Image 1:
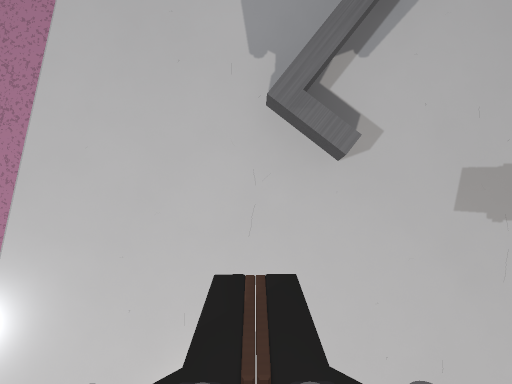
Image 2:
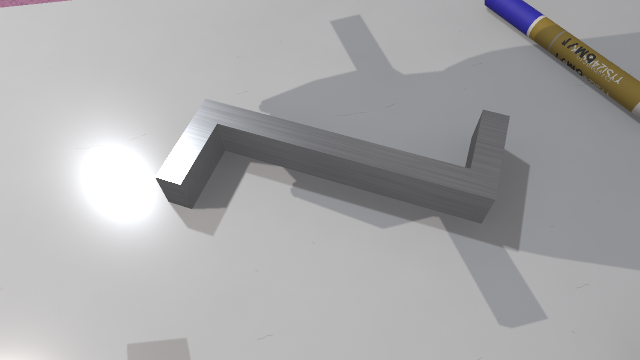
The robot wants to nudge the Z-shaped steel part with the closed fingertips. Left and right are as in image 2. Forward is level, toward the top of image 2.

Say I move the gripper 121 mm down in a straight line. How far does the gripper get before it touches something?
All the way
